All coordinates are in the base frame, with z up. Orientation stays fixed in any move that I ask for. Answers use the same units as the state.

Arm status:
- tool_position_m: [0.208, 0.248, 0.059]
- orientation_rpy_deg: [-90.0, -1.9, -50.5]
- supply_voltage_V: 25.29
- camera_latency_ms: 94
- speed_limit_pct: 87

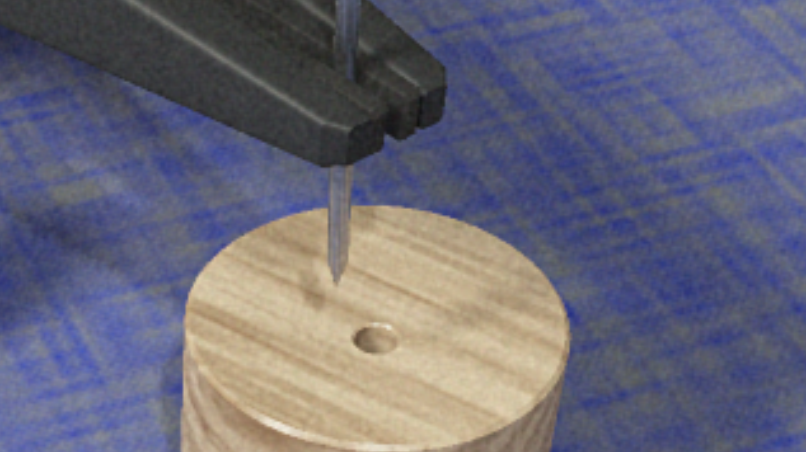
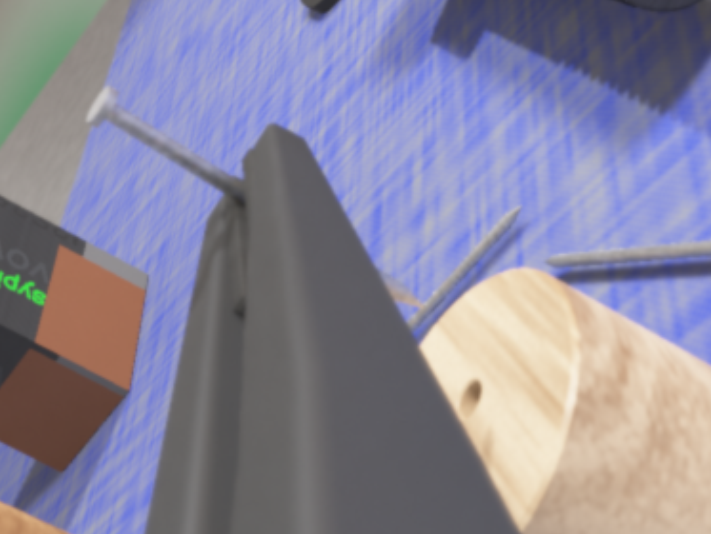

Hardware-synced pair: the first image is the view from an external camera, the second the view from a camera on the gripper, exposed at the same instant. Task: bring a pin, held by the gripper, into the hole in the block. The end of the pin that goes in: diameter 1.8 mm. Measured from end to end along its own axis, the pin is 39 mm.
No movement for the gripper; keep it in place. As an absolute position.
[0.208, 0.248, 0.059]
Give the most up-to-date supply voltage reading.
25.29 V
